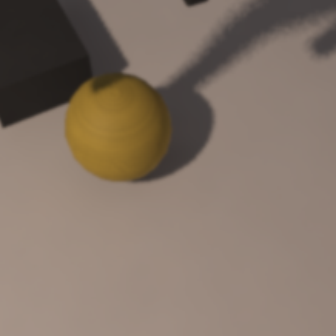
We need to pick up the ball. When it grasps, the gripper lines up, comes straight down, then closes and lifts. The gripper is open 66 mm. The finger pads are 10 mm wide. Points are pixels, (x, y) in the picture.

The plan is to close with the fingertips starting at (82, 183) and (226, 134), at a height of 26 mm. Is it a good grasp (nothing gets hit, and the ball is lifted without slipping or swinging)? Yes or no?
No
